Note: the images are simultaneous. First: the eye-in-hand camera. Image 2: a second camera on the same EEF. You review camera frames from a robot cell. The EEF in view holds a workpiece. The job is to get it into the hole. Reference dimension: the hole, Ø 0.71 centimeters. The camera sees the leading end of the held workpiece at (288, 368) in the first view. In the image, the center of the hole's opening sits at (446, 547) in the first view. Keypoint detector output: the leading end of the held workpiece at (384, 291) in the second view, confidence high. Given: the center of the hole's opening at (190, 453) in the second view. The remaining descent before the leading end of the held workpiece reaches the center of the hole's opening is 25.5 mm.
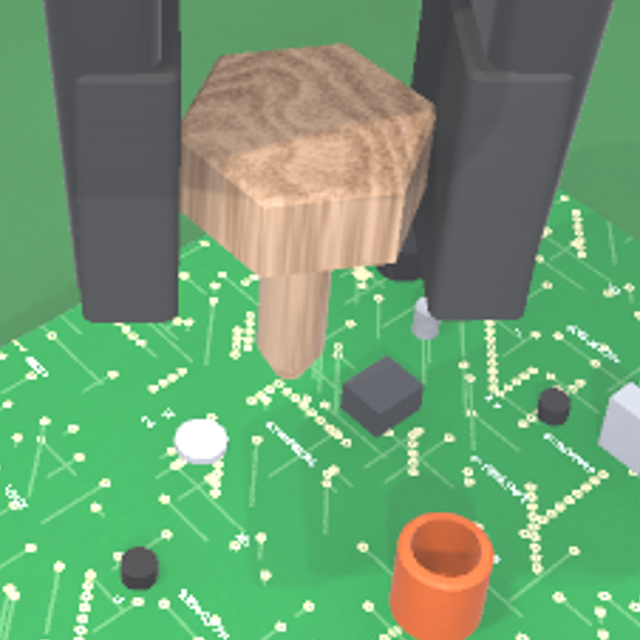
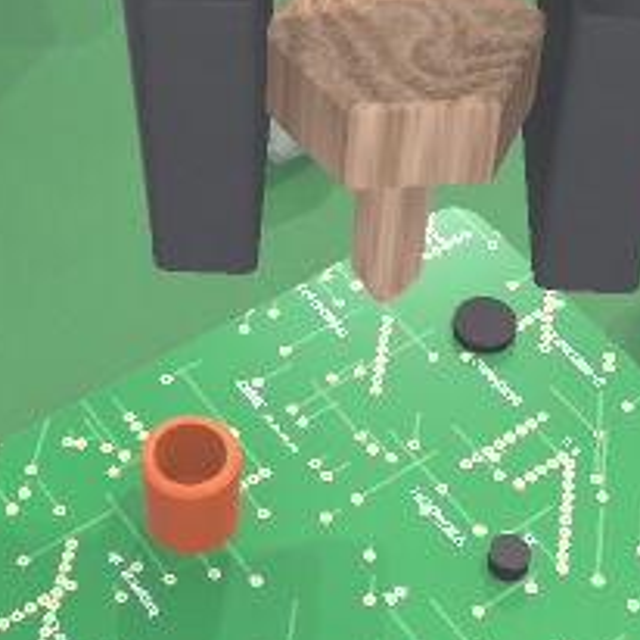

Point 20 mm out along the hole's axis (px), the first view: (470, 414)
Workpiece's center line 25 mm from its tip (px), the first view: (304, 160)
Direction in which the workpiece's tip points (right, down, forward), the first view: [0.00, 0.75, 0.66]
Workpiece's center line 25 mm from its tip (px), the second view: (403, 67)
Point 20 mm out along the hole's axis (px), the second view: (185, 317)
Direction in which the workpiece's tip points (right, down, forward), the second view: [0.00, 0.74, 0.67]
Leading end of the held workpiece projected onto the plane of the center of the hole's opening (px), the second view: (370, 469)
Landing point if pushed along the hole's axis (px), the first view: (275, 543)
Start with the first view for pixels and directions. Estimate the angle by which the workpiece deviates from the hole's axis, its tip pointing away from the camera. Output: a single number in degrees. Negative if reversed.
1
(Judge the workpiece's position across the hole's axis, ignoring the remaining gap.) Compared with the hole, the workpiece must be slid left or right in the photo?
Right
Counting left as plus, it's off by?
16.8 mm
